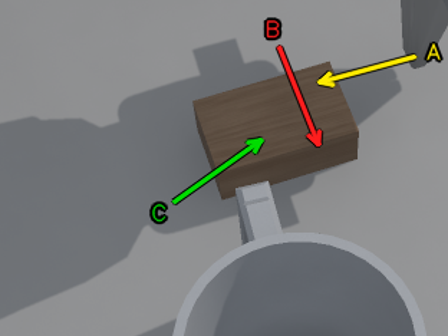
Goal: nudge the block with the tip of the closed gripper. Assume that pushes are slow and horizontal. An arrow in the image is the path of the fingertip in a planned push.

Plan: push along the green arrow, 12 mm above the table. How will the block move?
It slides along with almost no turn.

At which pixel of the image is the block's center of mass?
(275, 130)

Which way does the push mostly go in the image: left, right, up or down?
right

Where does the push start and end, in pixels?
From (174, 201) to (260, 140)
